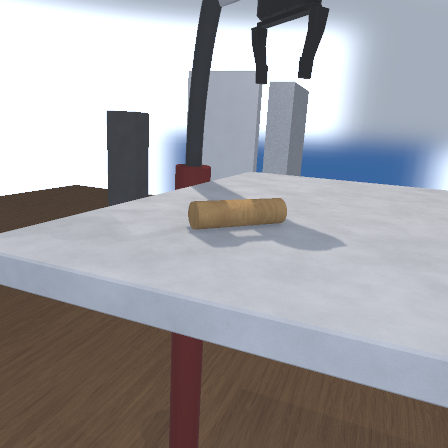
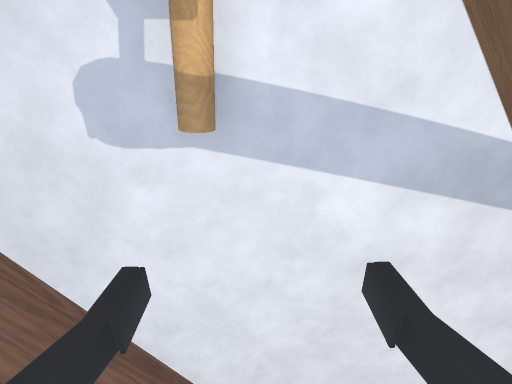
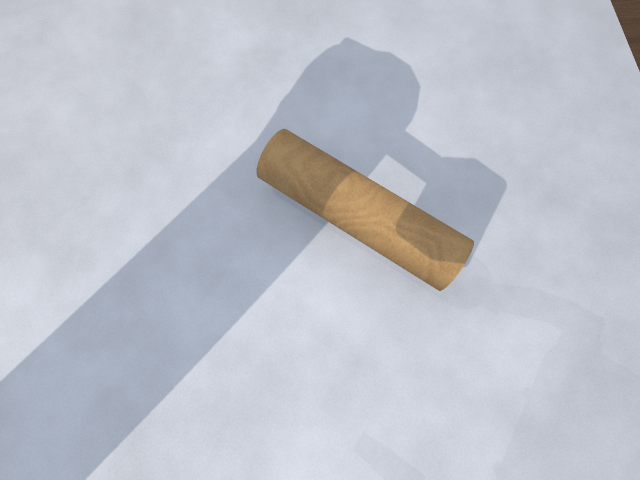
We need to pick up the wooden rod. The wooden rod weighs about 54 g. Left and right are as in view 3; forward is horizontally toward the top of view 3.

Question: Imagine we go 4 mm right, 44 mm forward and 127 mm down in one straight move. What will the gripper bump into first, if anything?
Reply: Nothing
